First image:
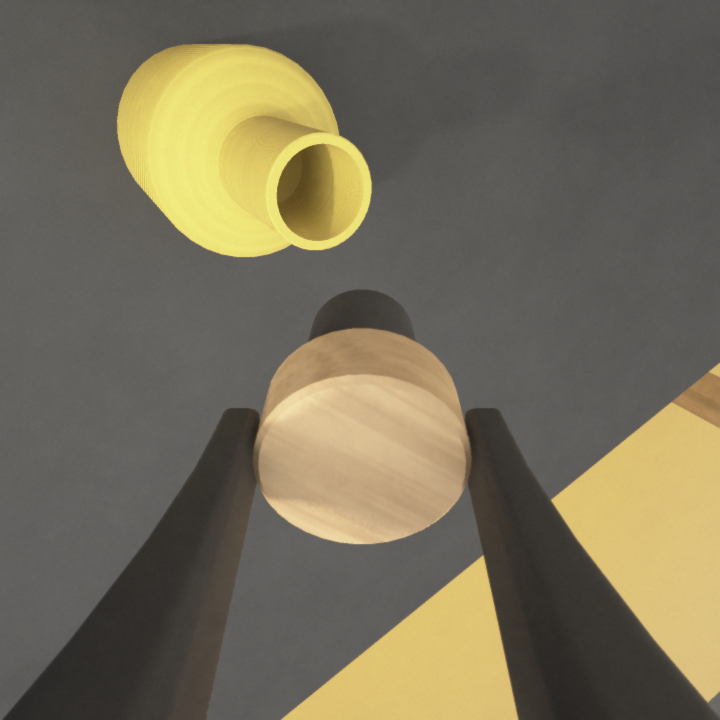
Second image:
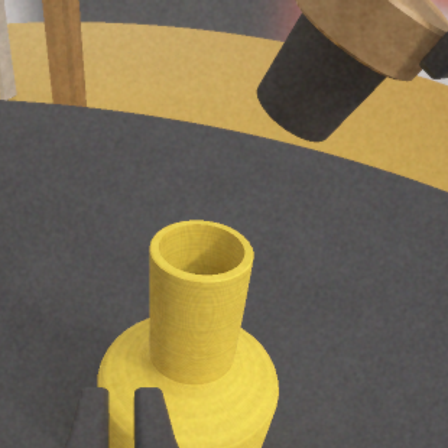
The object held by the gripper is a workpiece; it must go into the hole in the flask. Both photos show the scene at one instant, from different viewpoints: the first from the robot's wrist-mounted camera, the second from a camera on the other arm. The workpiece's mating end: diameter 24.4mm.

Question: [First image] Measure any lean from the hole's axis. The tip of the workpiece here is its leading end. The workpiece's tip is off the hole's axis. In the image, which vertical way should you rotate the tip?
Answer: Down

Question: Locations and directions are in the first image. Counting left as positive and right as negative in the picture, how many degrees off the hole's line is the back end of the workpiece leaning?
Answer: 28°

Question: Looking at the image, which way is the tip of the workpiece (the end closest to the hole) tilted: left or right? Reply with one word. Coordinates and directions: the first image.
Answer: right

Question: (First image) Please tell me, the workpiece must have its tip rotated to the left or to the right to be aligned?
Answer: To the left.

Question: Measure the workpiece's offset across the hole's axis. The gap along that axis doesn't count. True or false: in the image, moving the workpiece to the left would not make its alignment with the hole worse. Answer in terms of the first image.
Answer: False

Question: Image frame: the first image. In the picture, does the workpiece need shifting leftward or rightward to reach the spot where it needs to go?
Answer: It needs shifting rightward.

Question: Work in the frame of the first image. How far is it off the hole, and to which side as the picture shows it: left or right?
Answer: 10 mm to the left

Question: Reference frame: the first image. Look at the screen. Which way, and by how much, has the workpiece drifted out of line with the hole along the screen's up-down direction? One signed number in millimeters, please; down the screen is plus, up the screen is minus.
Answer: +22 mm
